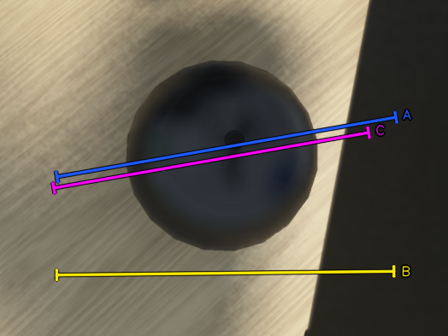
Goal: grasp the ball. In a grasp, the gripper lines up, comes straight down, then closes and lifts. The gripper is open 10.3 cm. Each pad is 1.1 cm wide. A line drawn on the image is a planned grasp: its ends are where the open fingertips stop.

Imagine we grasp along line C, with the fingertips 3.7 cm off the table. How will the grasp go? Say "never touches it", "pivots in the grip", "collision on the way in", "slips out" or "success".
success
